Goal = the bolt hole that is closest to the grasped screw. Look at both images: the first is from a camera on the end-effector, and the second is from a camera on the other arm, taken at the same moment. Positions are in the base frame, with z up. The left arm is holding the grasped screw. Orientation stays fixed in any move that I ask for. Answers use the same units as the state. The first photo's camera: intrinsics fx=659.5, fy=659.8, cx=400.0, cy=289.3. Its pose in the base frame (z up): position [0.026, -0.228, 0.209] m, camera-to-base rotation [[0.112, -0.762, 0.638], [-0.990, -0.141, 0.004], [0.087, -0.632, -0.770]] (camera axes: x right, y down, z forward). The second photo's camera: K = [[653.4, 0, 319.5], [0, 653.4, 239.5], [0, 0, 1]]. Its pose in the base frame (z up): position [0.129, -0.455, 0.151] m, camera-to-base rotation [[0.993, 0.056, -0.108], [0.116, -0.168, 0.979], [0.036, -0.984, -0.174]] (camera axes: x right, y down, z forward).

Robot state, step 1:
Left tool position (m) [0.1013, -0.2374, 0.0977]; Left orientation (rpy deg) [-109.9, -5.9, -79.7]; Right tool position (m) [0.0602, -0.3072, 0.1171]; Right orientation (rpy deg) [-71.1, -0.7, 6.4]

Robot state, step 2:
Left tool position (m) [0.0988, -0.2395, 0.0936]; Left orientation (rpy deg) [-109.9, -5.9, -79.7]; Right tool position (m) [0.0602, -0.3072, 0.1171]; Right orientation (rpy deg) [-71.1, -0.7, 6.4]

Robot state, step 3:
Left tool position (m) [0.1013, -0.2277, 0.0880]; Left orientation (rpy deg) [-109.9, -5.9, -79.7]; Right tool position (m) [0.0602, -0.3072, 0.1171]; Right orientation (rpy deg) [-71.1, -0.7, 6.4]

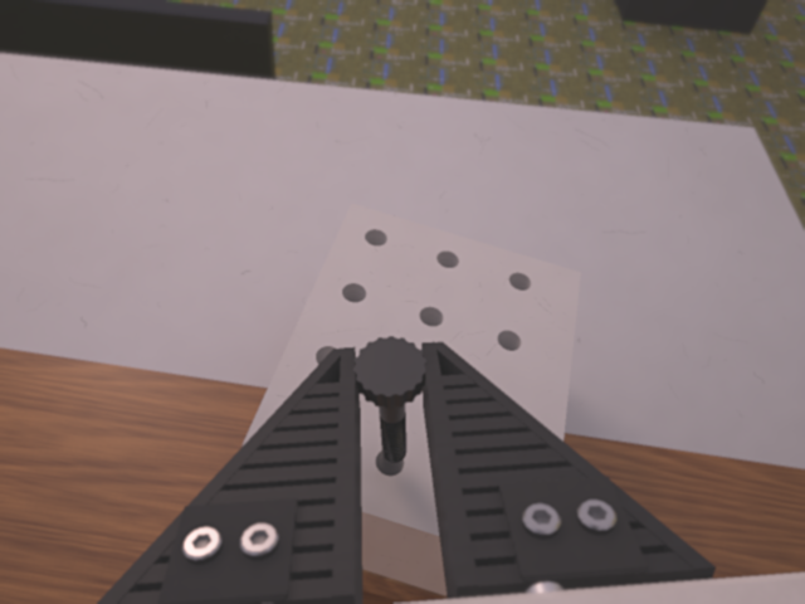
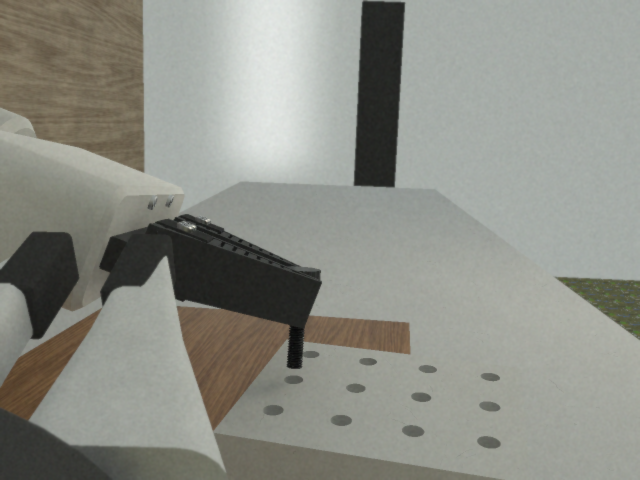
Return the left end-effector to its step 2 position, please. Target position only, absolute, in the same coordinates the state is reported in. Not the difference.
[0.0988, -0.2395, 0.0936]
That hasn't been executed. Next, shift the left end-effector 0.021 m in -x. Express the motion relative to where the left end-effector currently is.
[-0.0210, 0.0000, 0.0000]
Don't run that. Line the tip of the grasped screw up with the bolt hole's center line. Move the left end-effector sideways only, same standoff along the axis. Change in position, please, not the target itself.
[-0.0003, 0.0003, 0.0000]
